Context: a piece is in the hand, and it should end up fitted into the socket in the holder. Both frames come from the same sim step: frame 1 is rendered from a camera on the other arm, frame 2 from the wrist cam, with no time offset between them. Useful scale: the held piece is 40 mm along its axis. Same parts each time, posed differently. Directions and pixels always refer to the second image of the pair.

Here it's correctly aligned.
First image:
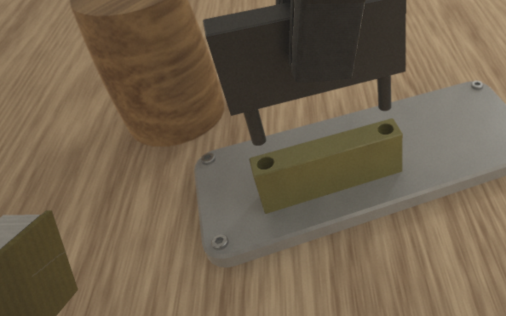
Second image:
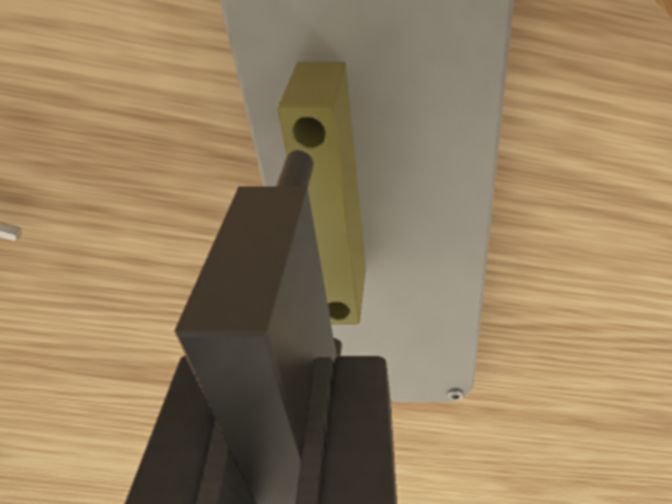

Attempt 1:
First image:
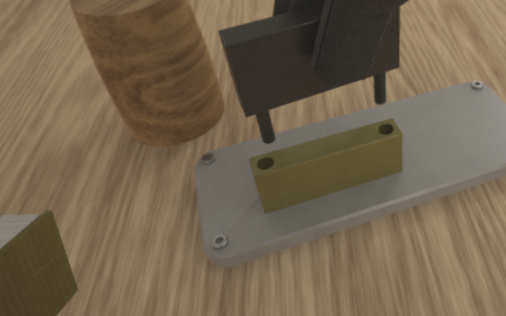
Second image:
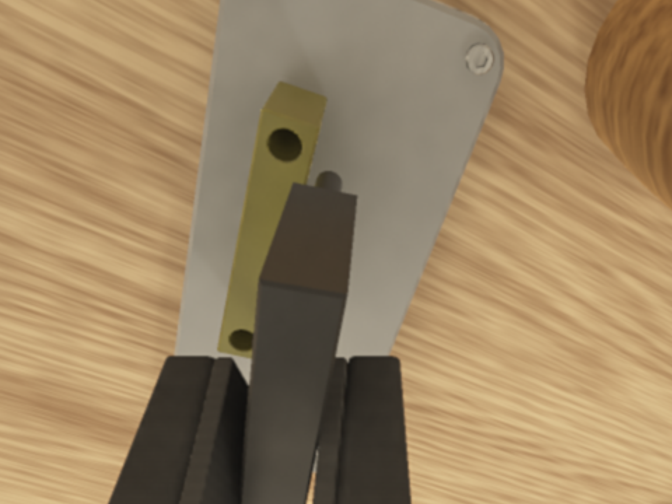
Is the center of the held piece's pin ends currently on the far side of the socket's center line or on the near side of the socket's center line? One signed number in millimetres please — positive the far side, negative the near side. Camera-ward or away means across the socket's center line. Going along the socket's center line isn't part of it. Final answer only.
+2.9
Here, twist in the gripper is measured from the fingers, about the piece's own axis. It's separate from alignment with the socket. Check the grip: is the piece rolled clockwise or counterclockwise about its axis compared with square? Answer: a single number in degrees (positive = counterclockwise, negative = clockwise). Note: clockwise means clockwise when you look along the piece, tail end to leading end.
-14
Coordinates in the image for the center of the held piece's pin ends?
(313, 286)
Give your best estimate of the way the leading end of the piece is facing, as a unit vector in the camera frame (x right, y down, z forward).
[-0.06, -0.58, 0.82]

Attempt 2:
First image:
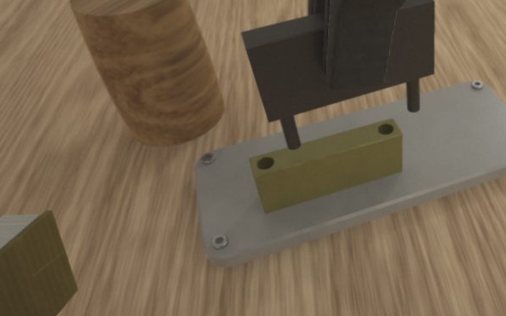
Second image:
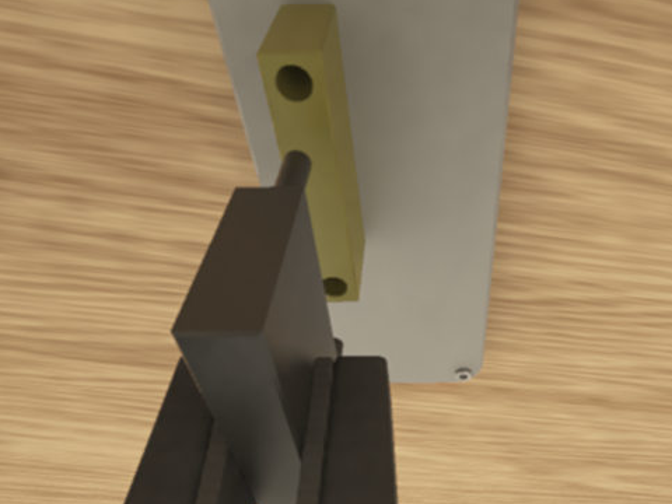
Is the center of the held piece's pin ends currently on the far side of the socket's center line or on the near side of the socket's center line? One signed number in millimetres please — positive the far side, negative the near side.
+9.3
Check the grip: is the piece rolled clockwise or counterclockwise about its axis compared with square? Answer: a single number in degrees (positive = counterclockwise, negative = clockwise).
+1
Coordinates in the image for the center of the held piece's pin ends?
(318, 264)
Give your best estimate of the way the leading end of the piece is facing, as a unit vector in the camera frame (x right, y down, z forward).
[0.00, -0.71, 0.71]
